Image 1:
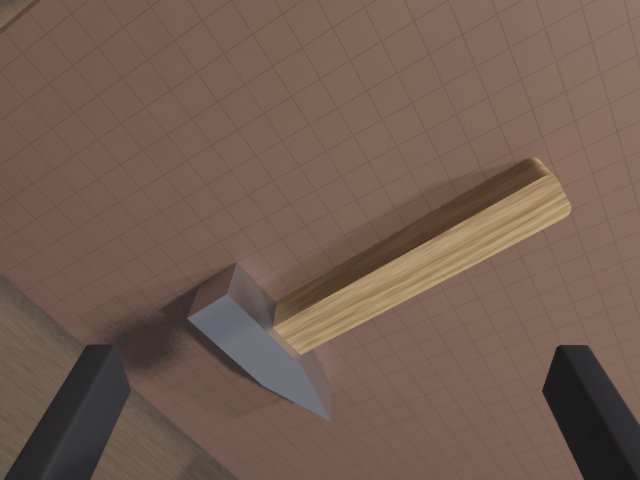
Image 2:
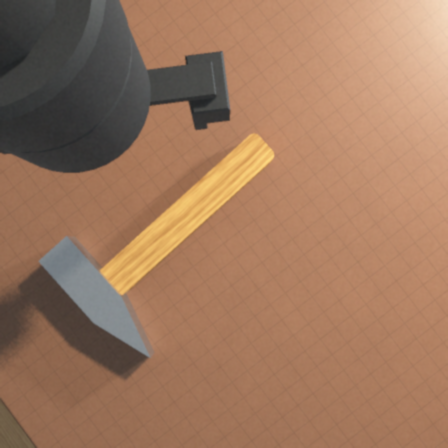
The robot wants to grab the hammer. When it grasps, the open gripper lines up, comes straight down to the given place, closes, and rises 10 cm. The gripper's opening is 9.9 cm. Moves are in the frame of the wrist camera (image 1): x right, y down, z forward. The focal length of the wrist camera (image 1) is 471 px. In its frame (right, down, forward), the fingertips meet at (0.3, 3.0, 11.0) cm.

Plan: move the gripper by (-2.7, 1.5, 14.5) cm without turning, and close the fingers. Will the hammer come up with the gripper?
Yes

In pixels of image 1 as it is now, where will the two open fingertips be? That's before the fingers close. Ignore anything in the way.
(186, 324) and (368, 324)

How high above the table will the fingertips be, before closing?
0.6 cm

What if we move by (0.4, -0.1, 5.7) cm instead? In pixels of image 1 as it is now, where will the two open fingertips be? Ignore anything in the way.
(202, 323) and (482, 323)

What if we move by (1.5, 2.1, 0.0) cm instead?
(188, 456) and (614, 459)
